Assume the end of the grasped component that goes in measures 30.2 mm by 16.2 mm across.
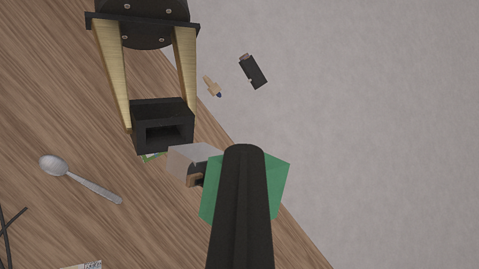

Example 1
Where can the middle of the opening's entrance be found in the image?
[166, 135]
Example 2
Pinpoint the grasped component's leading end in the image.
[184, 154]
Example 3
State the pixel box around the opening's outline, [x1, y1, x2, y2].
[145, 123, 186, 147]
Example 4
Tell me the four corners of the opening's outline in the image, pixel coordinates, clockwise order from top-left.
[145, 128], [186, 123], [185, 141], [146, 147]
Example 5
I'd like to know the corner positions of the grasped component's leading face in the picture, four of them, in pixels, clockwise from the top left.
[168, 146], [202, 142], [199, 162], [165, 168]
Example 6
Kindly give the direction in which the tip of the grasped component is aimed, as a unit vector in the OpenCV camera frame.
[-0.73, -0.31, 0.61]
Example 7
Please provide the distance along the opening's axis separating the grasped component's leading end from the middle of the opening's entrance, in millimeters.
32 mm
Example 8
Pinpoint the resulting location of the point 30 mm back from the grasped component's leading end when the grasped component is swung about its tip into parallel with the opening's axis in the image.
[200, 181]
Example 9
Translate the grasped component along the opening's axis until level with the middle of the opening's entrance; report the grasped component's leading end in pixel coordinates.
[171, 131]
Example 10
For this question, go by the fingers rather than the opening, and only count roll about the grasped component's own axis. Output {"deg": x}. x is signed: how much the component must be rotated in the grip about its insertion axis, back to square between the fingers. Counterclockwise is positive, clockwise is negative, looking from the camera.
{"deg": 17}
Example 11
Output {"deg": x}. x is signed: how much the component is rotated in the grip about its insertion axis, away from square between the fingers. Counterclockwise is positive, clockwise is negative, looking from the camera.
{"deg": -17}
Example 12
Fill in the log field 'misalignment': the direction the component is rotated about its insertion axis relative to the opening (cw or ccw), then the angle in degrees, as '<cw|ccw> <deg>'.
cw 11
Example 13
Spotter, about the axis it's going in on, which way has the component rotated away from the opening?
Clockwise
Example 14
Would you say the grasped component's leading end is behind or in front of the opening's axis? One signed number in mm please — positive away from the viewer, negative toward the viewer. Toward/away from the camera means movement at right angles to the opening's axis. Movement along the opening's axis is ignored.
-1
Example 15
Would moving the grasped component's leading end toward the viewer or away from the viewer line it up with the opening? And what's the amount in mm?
Away, 1 mm
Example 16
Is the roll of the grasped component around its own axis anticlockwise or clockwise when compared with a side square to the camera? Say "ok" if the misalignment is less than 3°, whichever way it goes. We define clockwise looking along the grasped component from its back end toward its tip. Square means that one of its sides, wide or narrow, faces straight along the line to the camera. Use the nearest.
Anticlockwise
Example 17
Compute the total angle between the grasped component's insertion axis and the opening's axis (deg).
20°
